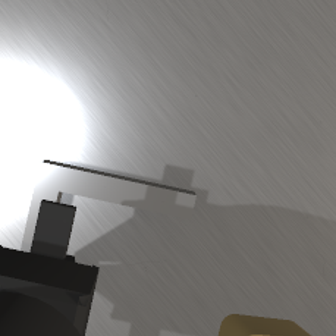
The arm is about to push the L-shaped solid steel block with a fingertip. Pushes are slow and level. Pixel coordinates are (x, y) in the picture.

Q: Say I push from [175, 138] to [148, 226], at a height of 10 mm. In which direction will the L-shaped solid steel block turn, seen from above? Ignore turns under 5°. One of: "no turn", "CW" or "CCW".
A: CW
